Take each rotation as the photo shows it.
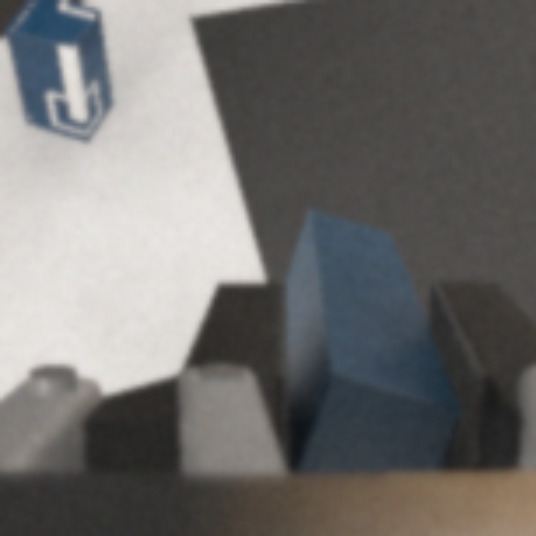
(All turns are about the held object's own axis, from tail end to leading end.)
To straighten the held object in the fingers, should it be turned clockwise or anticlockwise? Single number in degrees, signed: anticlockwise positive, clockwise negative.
18
